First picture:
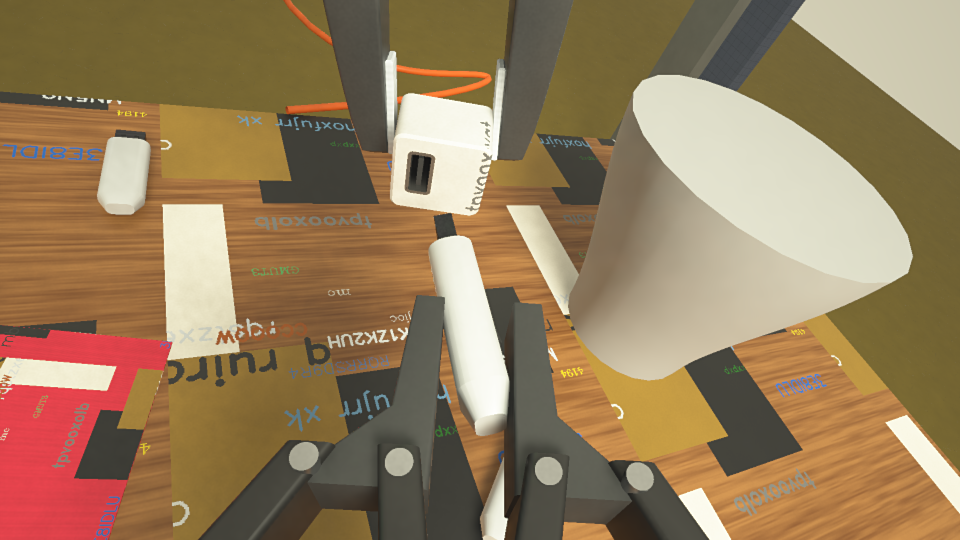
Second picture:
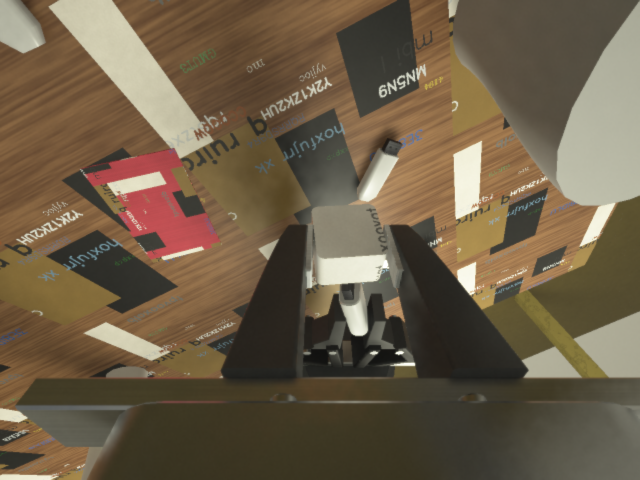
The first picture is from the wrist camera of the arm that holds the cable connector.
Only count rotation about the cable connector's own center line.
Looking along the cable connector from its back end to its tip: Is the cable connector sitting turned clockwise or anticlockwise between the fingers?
anticlockwise
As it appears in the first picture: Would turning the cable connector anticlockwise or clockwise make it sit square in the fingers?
clockwise
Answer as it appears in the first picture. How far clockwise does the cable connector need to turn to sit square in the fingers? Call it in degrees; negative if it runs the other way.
7.3
